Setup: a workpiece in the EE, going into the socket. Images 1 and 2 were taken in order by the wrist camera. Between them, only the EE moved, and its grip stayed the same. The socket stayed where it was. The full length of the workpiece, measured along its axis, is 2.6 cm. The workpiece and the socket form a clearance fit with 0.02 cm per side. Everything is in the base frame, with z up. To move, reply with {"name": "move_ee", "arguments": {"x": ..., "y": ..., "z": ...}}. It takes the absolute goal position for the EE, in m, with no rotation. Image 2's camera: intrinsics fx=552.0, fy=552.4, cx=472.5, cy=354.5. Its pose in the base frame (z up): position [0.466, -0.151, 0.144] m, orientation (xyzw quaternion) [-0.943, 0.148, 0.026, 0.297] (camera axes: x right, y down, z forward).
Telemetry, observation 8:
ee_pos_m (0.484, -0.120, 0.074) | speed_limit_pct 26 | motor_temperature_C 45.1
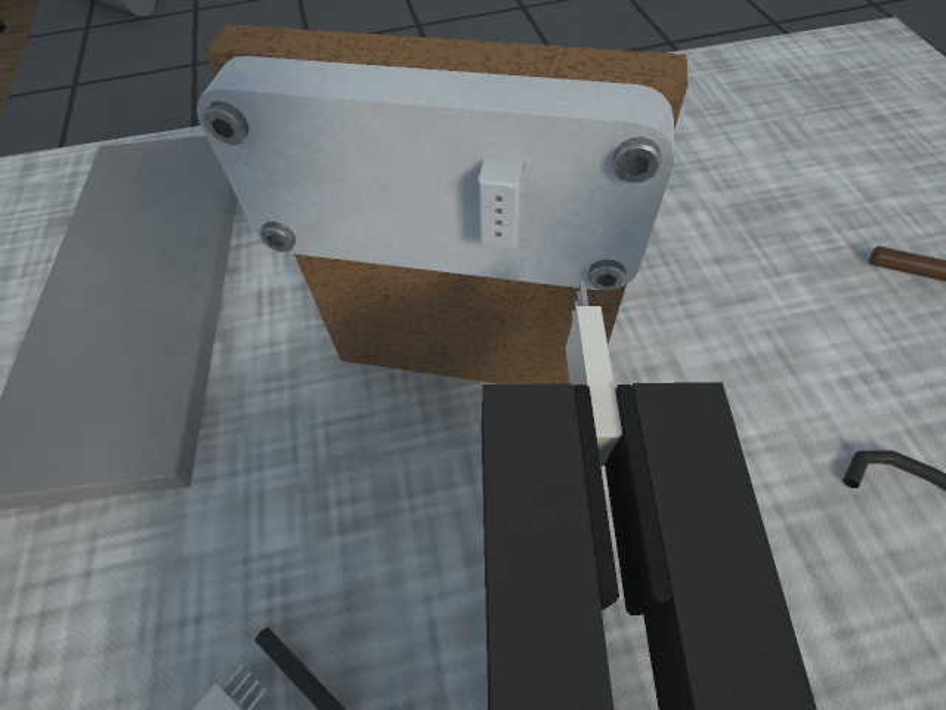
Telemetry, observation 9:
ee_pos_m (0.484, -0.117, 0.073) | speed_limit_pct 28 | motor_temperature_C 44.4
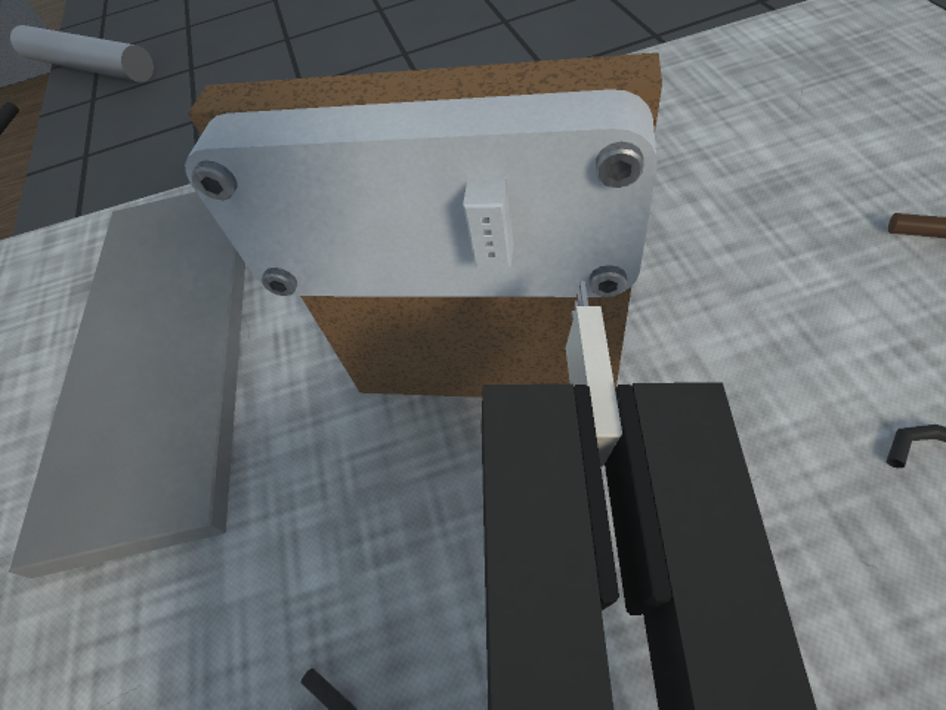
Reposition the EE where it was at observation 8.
{"name": "move_ee", "arguments": {"x": 0.484, "y": -0.120, "z": 0.074}}
